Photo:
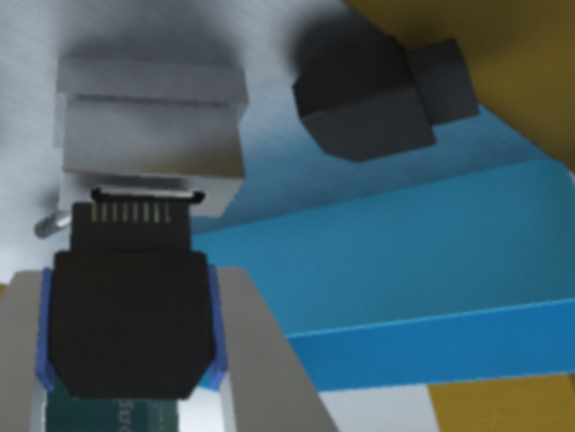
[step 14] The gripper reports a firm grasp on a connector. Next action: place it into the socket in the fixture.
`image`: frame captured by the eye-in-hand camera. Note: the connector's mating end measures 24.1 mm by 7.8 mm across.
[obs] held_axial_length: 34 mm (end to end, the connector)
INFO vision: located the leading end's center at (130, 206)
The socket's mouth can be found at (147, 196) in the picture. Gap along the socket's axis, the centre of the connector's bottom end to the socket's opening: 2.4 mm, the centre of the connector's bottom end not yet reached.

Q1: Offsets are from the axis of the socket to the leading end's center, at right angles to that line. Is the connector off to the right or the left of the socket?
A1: It's off to the left.
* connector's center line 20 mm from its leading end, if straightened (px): (131, 311)
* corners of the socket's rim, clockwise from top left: (91, 185), (209, 191), (200, 206), (88, 201)
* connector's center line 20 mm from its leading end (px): (130, 313)
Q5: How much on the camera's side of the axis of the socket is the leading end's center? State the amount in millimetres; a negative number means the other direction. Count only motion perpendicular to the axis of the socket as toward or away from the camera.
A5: +0.6
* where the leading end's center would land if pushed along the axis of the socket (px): (130, 195)
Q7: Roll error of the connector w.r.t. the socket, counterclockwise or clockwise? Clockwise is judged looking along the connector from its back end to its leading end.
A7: counterclockwise
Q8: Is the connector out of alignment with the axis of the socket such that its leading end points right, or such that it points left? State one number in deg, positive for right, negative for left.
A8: +1
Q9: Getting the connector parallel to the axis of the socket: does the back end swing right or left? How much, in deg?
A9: 1° right
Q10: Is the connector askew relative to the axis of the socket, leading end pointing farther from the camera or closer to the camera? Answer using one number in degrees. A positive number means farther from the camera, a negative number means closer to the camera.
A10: -6
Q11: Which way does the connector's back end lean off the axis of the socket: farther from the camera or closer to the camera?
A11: farther
